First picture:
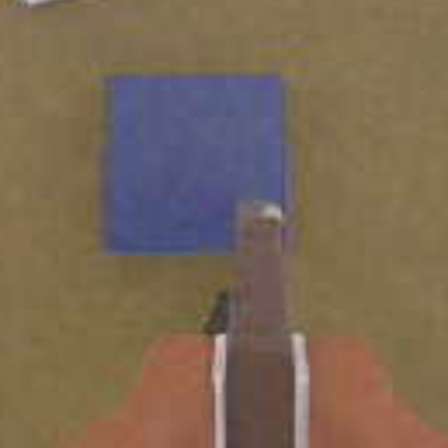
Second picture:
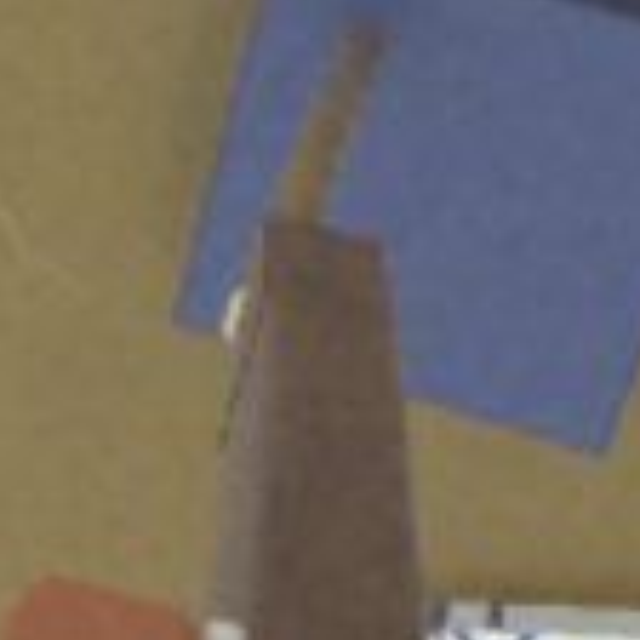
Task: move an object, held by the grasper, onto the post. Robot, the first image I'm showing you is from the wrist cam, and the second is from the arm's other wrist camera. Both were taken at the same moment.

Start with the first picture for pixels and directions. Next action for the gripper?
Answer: Swing the object's back end 5.7° right and 9.3° up in the image, pivoting on its leading end. Move the object 3.1 mm right and 4.3 mm up in the image. Then push it straight on.
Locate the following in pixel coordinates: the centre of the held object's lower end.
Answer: (257, 243)
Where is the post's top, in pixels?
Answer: (271, 219)
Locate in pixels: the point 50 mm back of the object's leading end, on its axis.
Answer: (258, 324)
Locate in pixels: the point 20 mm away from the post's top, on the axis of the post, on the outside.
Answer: (285, 225)
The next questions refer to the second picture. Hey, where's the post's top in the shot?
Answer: (255, 319)
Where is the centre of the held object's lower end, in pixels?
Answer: (308, 295)
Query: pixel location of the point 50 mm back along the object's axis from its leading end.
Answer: (304, 585)
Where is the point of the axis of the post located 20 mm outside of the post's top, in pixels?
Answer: (205, 450)
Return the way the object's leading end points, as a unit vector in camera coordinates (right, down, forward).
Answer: [0.00, -0.40, 0.92]
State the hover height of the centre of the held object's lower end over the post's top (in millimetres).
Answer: 2.5 mm
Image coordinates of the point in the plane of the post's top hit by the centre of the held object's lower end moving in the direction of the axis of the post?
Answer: (313, 280)
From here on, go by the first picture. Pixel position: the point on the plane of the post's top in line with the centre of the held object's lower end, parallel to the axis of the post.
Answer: (256, 242)
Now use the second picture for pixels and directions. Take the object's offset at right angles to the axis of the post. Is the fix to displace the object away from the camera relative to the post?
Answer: Yes
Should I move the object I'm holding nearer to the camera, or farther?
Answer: I should move it farther.
